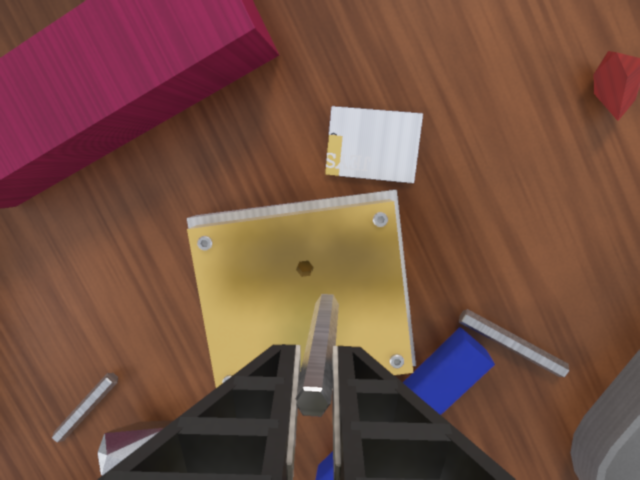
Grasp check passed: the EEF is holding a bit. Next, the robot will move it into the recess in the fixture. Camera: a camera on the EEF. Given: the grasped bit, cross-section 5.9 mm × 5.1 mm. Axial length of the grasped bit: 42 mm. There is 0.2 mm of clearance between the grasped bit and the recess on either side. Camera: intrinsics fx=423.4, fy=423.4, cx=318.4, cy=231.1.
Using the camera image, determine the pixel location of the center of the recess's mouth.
(304, 268)

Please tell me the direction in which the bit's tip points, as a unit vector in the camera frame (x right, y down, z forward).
[0.08, -0.21, 0.97]

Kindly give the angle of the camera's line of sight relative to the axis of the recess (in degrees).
13

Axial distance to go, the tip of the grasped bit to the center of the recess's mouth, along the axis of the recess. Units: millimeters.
Unclear when looking along the axis: roughly 37 to 52 mm. A side view would settle it.

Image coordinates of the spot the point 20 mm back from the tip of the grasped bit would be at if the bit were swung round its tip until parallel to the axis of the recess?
(328, 333)

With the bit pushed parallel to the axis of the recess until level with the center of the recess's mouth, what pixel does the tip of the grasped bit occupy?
(325, 266)

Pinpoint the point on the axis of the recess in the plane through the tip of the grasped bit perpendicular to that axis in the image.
(298, 305)

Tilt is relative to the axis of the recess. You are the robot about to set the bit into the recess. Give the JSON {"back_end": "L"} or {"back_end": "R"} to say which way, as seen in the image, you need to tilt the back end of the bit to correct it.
{"back_end": "R"}

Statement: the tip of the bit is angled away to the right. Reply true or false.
true

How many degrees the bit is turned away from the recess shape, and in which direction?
9° clockwise

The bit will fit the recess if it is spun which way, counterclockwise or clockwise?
counterclockwise

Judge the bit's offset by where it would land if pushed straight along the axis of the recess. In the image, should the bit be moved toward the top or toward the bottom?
Bottom

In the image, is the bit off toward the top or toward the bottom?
Top

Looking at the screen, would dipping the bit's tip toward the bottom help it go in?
Yes

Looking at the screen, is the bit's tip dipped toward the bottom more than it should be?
No

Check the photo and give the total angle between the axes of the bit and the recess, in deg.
6
